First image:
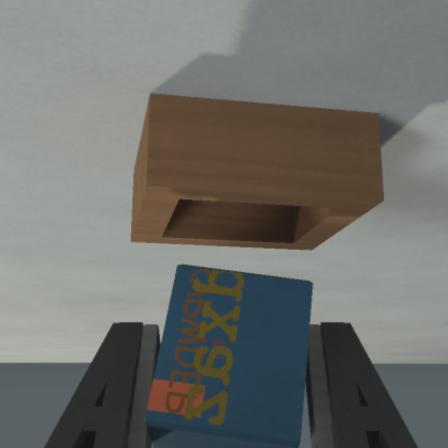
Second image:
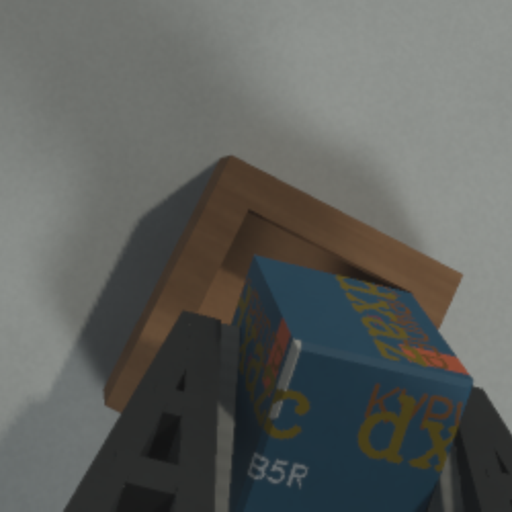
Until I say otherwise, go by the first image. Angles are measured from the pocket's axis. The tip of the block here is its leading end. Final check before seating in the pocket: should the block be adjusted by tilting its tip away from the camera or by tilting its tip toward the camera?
It should be adjusted by tilting its tip 18° toward the camera.

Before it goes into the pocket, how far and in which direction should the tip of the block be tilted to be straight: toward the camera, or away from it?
18° toward the camera

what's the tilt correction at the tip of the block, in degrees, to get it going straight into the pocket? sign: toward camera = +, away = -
+18°

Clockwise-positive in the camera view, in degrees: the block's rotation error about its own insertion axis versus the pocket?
-12°

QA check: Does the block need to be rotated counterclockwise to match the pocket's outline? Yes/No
No

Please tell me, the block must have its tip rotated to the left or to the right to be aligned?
To the left.

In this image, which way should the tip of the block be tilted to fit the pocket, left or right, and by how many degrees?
Left, 8 degrees

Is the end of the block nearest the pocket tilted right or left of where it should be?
right
